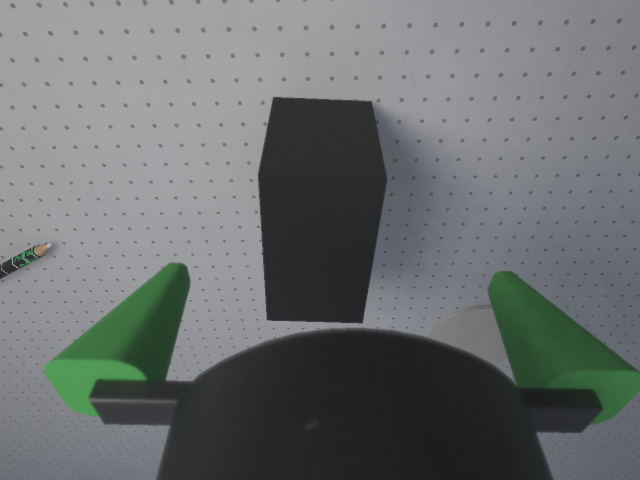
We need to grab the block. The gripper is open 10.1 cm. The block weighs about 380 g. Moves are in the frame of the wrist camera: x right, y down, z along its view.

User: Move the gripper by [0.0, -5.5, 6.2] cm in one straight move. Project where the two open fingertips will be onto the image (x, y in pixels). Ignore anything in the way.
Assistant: [228, 147] and [440, 154]

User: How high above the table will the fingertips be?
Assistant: 5.0 cm

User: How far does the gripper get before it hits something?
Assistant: All the way
